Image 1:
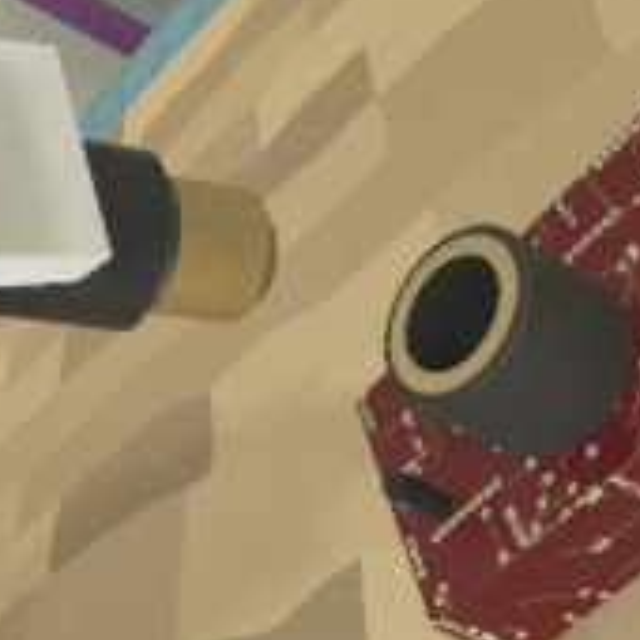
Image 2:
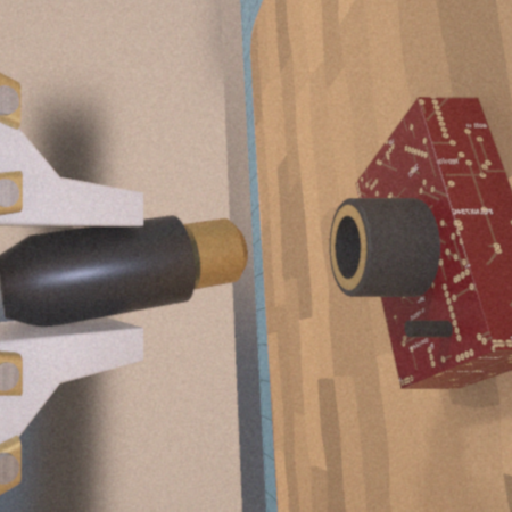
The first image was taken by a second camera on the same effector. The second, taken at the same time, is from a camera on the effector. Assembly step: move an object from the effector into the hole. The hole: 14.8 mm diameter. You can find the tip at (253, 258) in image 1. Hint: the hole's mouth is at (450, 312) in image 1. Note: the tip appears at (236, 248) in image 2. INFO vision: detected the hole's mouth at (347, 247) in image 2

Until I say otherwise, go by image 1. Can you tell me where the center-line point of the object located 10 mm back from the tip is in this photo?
(167, 245)
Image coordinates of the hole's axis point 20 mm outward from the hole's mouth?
(311, 239)
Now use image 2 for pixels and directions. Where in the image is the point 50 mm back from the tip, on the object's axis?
(7, 286)
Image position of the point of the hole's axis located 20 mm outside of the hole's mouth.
(261, 247)
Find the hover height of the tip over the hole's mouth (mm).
26.9 mm
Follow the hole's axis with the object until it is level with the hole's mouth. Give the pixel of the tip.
(358, 248)
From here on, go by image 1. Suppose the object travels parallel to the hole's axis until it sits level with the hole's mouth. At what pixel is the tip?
(448, 358)
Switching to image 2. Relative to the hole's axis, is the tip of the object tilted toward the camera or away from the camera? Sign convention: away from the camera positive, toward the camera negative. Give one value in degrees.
15
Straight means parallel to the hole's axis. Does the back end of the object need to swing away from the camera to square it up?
Yes
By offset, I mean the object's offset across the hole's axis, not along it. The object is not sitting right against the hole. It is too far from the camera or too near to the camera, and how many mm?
Too near to the camera, by 5.7 mm.
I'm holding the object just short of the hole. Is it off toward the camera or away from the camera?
It's off toward the camera.
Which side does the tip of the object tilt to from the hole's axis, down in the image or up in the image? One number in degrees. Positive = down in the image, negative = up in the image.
-8
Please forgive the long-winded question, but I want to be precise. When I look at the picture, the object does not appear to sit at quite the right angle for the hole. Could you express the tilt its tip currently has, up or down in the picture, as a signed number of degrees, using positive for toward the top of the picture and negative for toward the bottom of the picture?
+8°
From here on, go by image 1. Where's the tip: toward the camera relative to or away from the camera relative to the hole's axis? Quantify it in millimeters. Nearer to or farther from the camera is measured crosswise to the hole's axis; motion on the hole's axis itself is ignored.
toward, 3.4 mm
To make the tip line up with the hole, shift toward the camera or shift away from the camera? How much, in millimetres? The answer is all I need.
away, 3.4 mm
